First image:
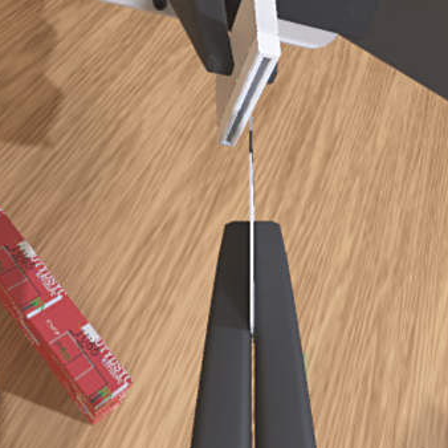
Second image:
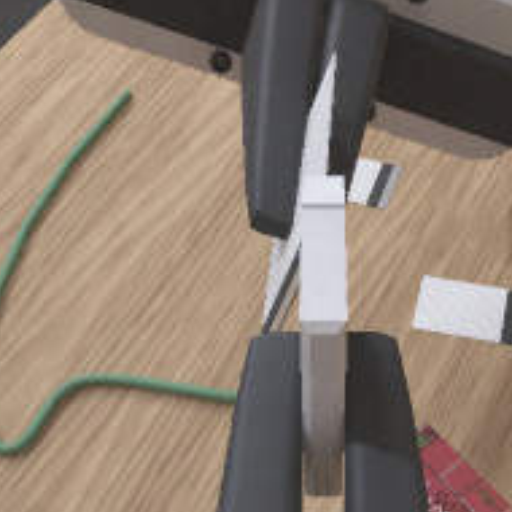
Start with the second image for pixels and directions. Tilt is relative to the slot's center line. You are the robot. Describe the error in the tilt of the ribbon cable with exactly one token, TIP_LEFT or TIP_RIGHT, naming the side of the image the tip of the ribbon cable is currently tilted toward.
TIP_LEFT
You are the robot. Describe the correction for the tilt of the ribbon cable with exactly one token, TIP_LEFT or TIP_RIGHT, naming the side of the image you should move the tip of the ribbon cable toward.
TIP_RIGHT
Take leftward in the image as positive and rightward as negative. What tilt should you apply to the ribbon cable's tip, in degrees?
-3°
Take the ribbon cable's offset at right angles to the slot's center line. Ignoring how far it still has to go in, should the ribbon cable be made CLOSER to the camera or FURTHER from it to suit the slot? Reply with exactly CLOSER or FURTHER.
CLOSER
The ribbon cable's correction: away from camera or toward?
Toward the camera.
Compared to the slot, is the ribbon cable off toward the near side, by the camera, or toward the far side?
Toward the far side, 11.9 mm.
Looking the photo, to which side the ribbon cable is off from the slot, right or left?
Left
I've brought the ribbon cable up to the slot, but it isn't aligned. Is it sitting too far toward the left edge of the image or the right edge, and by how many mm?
The left edge, 5.2 mm
